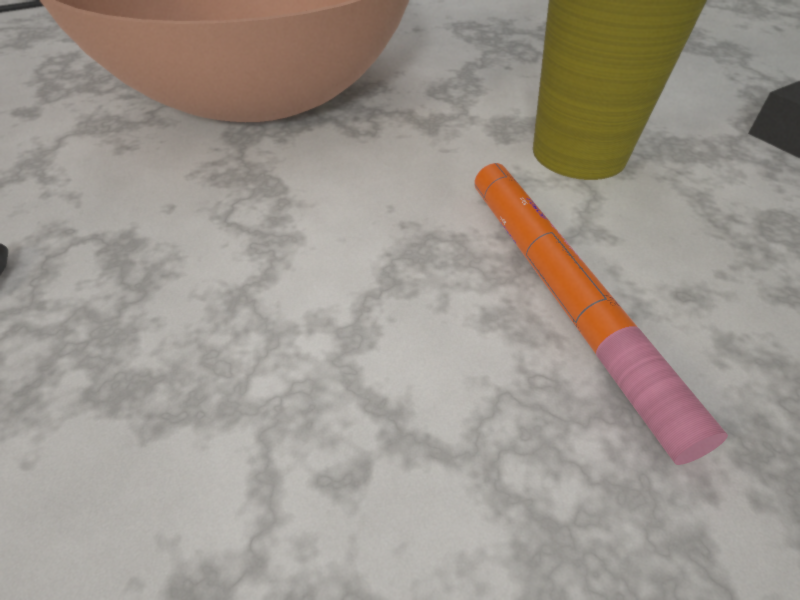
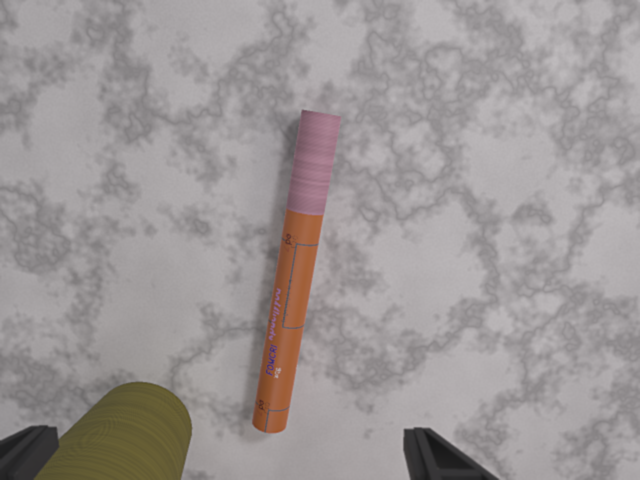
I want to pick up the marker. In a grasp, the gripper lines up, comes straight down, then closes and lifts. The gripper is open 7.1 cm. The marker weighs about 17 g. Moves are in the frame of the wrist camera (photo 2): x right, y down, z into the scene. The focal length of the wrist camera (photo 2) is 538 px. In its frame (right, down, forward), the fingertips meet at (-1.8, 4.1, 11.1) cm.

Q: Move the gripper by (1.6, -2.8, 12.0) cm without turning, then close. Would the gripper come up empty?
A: No.
